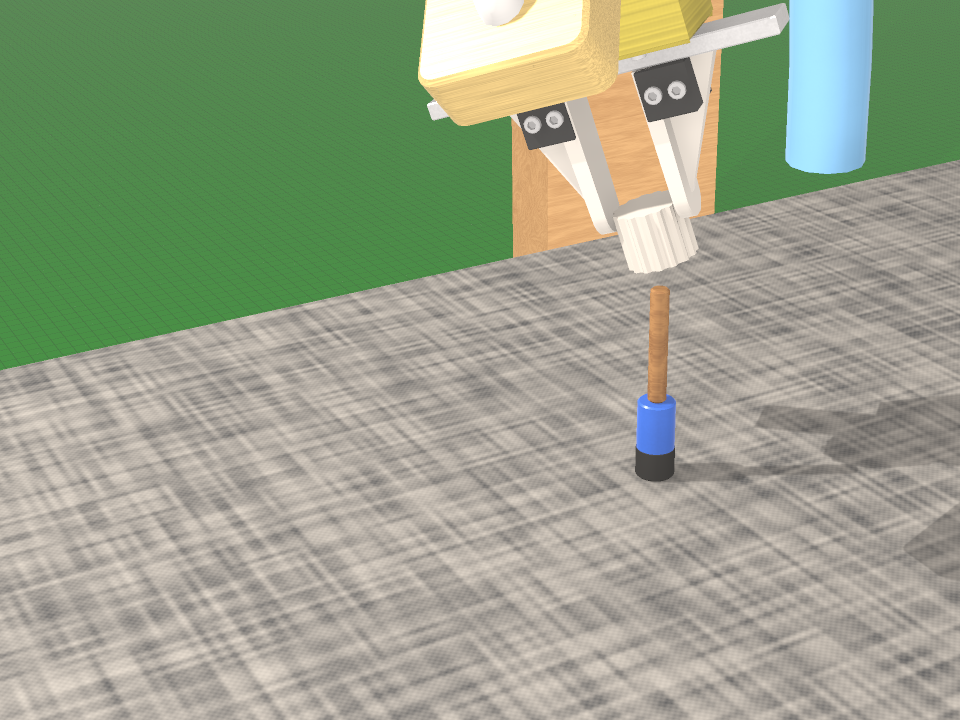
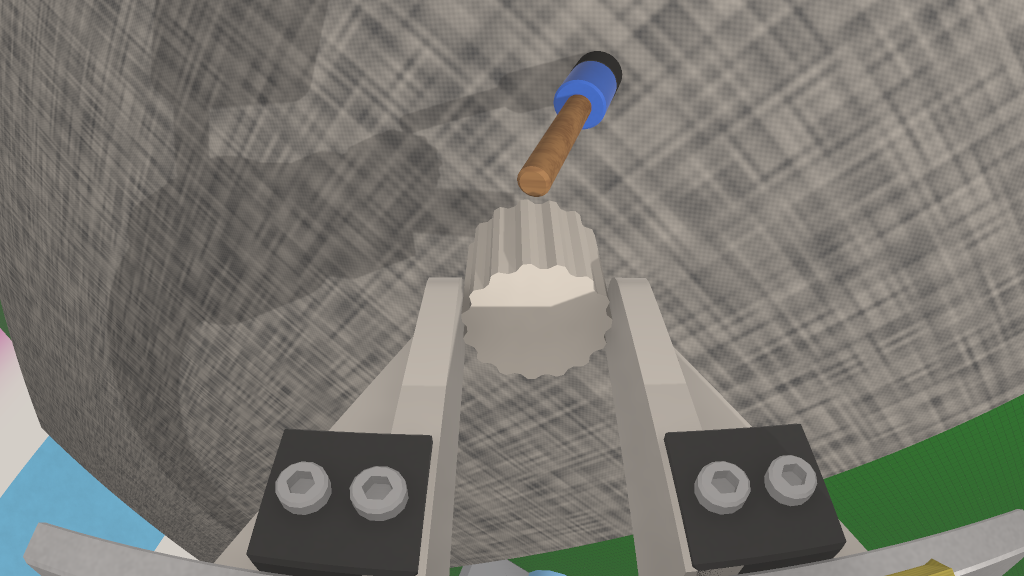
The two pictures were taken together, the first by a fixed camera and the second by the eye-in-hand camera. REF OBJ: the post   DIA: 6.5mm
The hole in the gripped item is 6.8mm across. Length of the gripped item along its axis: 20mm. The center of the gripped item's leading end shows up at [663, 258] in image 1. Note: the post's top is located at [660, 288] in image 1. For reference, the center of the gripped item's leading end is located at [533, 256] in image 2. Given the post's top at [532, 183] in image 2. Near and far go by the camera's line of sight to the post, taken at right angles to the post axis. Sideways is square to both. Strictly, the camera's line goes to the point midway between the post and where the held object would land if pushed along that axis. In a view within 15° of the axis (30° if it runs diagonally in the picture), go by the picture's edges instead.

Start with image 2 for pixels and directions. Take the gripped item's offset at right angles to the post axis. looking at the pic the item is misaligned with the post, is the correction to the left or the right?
to the left

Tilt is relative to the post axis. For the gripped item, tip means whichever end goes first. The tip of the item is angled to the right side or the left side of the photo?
It is angled to the left side.

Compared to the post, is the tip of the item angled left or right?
Left.

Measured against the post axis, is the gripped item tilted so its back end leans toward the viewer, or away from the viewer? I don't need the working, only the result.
toward

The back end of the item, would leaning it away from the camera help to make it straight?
Yes

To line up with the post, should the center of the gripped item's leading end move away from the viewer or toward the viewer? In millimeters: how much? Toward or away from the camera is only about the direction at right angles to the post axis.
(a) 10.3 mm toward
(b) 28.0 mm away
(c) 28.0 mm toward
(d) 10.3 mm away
a

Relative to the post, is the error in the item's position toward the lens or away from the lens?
Away from the lens

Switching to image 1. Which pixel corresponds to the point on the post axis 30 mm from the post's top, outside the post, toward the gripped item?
[662, 202]

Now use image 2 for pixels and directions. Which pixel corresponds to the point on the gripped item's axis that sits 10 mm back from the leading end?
[535, 289]

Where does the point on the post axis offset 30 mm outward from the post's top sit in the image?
[474, 282]

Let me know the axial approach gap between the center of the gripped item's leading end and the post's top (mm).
6.1

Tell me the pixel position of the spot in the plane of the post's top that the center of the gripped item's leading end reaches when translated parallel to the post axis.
[541, 238]

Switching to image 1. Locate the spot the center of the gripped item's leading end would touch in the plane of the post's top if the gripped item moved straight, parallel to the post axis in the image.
[663, 274]
